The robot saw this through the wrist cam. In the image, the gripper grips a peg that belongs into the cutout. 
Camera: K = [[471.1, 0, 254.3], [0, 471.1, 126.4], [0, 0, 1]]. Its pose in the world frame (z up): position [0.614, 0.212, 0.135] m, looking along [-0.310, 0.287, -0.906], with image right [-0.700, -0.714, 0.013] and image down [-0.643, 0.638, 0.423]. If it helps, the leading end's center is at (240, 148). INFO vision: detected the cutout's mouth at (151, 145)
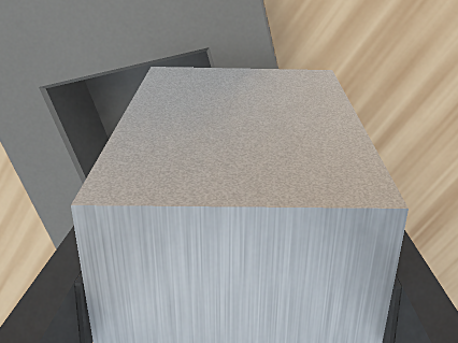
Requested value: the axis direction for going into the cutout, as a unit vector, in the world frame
[0.00, 0.00, -1.00]
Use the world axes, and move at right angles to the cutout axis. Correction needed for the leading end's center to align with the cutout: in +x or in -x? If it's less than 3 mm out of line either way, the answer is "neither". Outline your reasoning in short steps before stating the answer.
Move right ≈ -22.1 mm, along [-0.85, -0.52, 0.00]
Move away from the camera ≈ 8.1 mm, along [-0.52, 0.85, 0.00]
x: -22.1 × -0.85 + 8.1 × -0.52 = 14.6 mm
Answer: +x
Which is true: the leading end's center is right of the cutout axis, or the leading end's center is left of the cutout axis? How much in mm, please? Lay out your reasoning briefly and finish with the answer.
Leading end at (240, 148), cutout at (151, 145)
Gap along the axis ≈ 7.0 mm
Pushed straight in, it lands at (241, 136)
Its miss has a component of 86.2 px right
Scale that way ≈ 3.9 px/mm
Offset = 86.2 / 3.9 = 22.1 mm
Answer: right, 22.1 mm
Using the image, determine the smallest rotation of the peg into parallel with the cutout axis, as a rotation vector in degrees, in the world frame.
[0, 0, 0]
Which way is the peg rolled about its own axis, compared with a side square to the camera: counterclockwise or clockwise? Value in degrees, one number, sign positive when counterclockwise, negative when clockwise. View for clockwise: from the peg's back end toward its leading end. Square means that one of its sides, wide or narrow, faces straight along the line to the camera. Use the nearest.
0
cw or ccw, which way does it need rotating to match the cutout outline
ccw
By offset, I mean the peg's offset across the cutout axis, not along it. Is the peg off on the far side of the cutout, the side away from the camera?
No
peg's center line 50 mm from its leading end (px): (239, 305)
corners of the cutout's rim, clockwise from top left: (44, 89), (206, 52), (246, 194), (104, 223)
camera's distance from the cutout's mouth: 12.5 cm
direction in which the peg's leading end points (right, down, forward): [-0.02, -0.42, 0.91]
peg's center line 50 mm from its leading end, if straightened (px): (236, 306)
